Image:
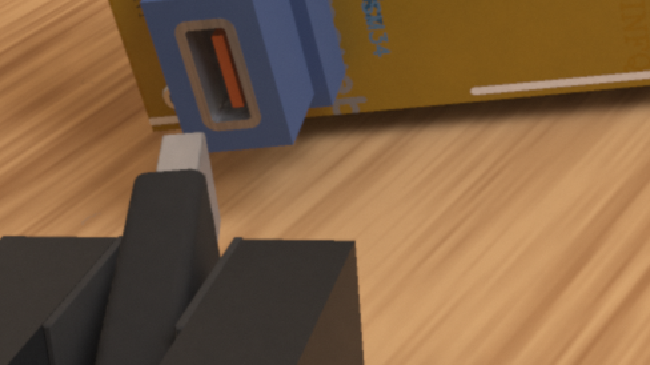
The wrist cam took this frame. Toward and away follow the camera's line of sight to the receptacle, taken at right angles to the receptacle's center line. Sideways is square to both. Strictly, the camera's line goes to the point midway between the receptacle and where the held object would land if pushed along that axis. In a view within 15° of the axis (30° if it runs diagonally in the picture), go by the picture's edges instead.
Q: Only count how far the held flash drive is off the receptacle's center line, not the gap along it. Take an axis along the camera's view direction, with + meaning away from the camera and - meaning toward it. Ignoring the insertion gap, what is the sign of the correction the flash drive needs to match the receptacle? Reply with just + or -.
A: -
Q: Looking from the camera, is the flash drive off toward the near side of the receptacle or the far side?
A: Far side
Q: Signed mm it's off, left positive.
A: -2.7 mm
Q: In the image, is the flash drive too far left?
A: No
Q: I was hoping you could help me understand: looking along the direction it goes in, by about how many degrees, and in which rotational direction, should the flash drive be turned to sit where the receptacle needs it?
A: 7° counterclockwise
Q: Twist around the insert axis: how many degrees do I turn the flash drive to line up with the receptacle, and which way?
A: 7°, counterclockwise
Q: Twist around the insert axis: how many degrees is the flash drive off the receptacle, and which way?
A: 7°, clockwise
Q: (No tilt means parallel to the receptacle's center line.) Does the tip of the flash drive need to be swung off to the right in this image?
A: Yes.
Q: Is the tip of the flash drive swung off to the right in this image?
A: No.
